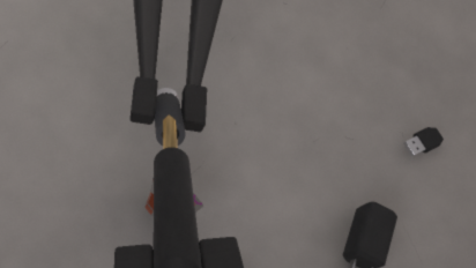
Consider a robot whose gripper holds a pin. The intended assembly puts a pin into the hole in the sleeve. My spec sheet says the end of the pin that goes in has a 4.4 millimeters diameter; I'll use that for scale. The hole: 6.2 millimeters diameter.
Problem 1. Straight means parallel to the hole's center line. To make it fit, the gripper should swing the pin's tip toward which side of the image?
Left

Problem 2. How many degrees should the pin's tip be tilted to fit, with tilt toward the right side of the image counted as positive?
-1.7°

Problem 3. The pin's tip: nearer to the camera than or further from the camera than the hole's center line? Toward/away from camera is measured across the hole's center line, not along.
nearer

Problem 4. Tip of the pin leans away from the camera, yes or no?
Yes

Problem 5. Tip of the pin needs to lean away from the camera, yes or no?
No
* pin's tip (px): (168, 115)
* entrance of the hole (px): (170, 134)
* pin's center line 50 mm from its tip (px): (172, 178)
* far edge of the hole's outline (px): (171, 142)
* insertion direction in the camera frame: [0.01, -0.32, 0.95]
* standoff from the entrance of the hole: 2.7 mm
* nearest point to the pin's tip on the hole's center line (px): (171, 137)
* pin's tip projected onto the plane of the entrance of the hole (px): (168, 112)
